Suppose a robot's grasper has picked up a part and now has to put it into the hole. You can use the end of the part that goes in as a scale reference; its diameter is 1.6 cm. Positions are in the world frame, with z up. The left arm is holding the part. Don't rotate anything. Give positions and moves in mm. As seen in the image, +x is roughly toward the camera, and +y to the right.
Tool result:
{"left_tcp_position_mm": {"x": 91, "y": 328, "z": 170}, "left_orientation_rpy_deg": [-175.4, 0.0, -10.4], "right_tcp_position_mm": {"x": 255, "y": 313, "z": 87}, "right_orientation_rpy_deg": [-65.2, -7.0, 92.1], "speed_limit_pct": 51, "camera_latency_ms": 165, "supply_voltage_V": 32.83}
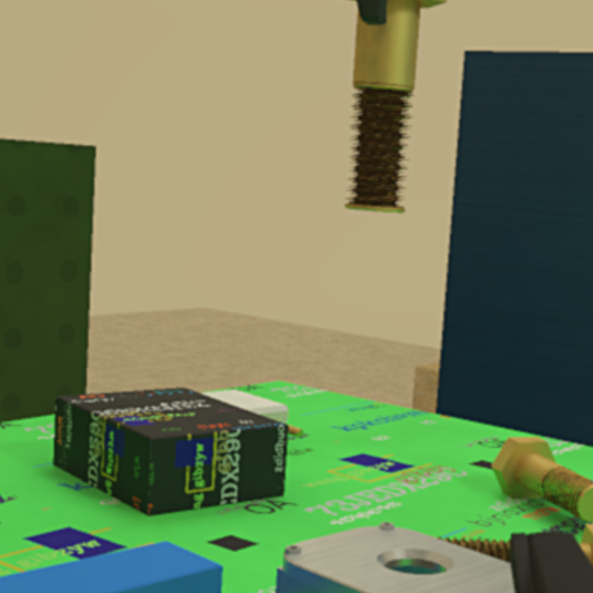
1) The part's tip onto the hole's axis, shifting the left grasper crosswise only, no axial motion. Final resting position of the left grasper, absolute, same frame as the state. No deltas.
{"x": 95, "y": 345, "z": 170}
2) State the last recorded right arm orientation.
[-65.2, -7.0, 92.1]
